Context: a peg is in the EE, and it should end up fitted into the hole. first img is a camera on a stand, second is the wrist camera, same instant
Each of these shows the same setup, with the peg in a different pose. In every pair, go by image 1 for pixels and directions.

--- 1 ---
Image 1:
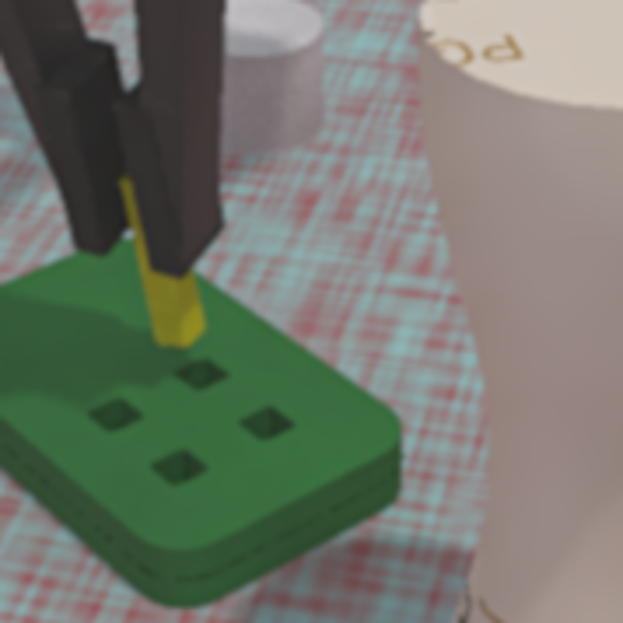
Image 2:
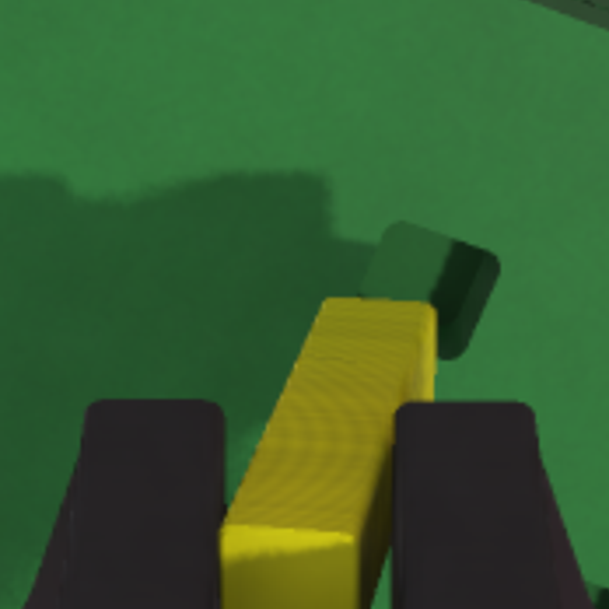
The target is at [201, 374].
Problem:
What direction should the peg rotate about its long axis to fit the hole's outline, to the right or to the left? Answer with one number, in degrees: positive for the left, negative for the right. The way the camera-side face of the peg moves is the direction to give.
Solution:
21
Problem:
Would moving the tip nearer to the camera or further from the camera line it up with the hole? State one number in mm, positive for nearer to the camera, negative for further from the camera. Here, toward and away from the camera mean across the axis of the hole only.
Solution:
1.2
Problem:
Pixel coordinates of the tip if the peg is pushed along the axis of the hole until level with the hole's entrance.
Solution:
[183, 371]

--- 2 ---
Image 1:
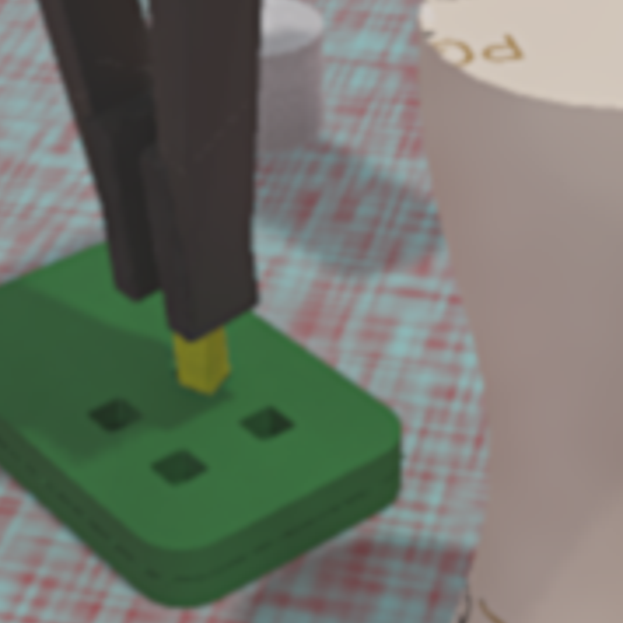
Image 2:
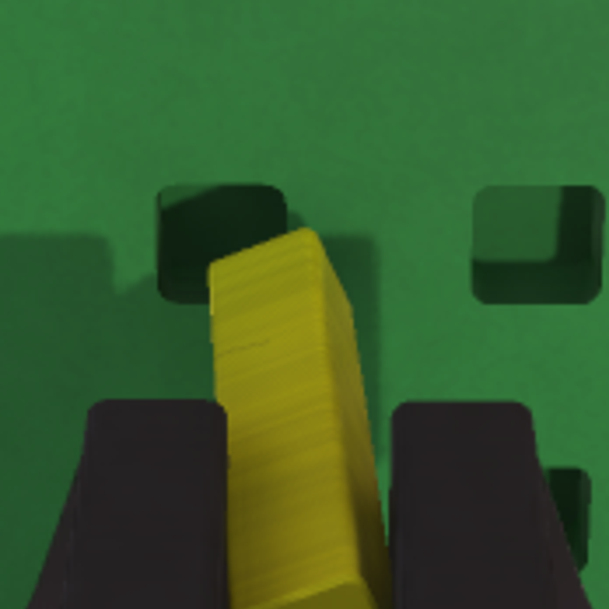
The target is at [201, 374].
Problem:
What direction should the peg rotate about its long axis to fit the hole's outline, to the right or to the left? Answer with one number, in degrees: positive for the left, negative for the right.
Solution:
22
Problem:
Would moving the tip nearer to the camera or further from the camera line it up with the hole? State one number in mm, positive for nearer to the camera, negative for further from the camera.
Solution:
-4.5
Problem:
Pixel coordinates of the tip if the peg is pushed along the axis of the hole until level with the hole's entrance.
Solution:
[205, 387]

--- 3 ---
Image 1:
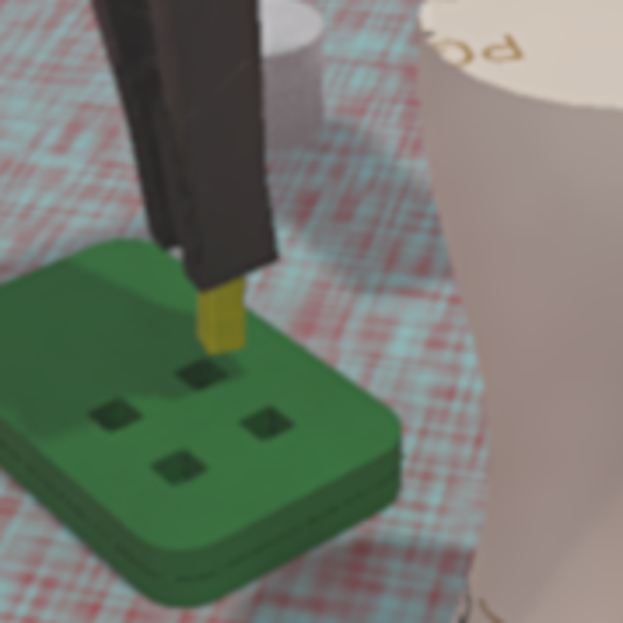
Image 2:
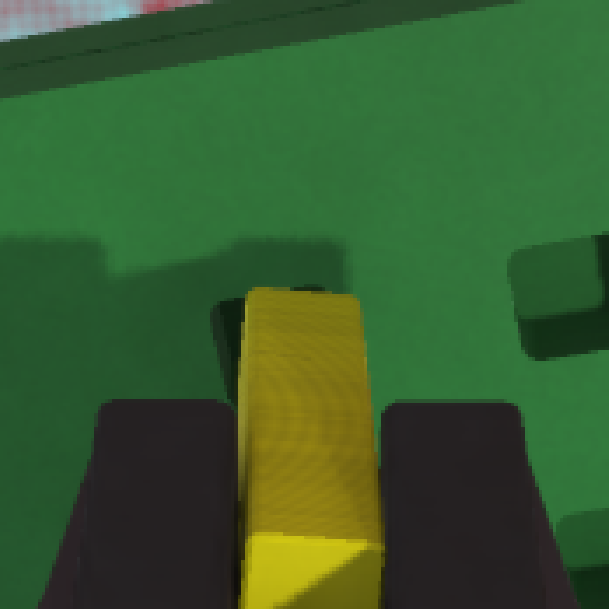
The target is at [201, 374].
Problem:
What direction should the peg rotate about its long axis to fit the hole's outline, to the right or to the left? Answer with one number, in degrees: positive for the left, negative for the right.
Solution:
-17
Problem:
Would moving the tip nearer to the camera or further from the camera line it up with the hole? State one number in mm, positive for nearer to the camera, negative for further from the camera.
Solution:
0.3
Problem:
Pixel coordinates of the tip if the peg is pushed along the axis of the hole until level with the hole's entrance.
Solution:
[222, 372]

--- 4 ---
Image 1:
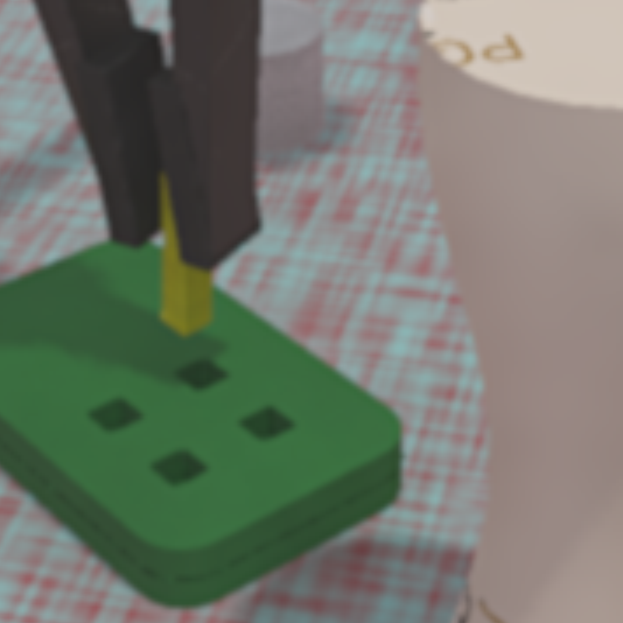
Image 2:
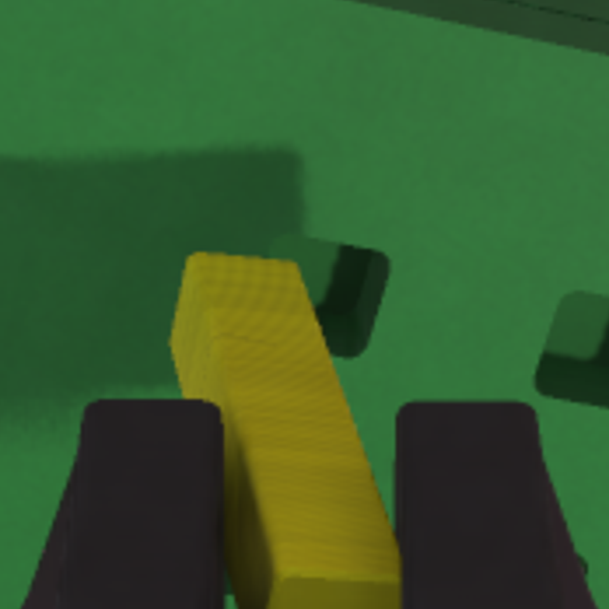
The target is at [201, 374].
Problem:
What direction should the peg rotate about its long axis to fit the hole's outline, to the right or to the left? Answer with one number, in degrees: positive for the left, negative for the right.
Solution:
3
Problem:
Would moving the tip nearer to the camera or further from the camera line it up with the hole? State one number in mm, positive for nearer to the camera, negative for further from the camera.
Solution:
7.3
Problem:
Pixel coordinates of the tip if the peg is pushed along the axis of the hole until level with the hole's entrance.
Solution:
[188, 354]

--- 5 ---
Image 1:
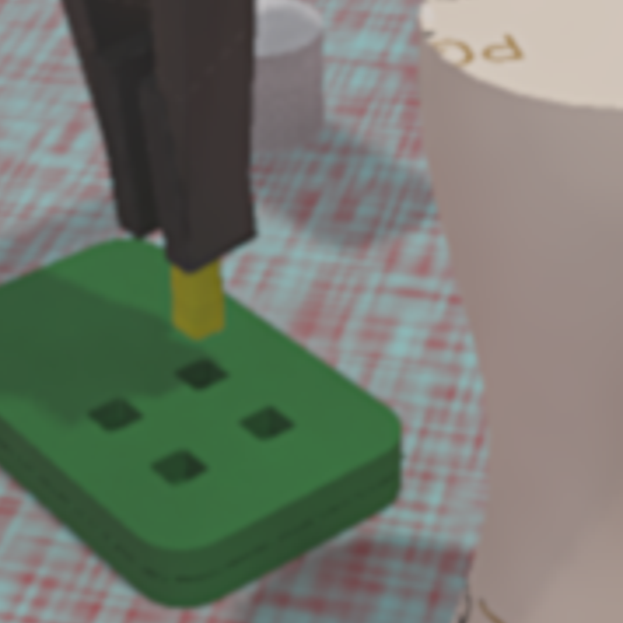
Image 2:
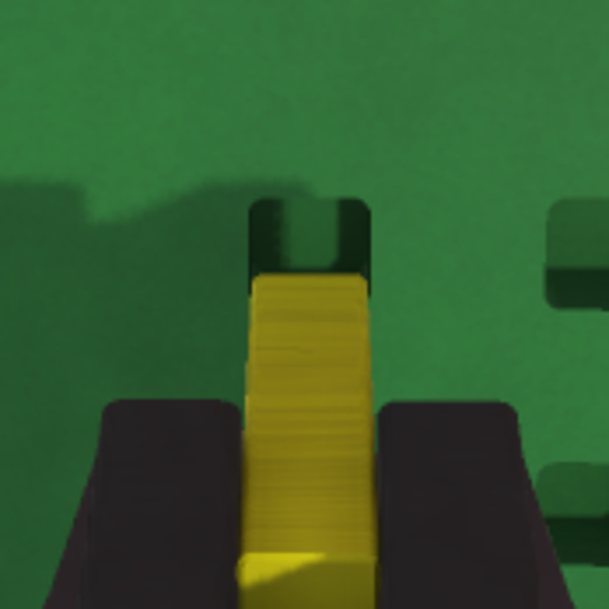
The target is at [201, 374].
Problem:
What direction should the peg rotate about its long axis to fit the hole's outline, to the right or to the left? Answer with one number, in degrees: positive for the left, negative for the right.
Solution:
0
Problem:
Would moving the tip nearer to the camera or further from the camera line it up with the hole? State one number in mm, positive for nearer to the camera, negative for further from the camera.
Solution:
0.0
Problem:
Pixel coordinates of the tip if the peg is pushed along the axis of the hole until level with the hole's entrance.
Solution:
[201, 374]
